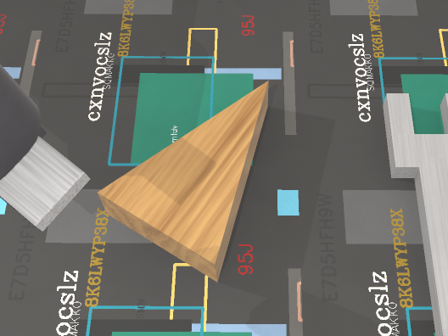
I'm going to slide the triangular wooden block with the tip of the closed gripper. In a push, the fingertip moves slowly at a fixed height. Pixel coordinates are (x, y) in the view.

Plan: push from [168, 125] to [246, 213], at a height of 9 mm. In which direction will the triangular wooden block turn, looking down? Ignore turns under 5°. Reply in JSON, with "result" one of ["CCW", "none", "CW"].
{"result": "CW"}
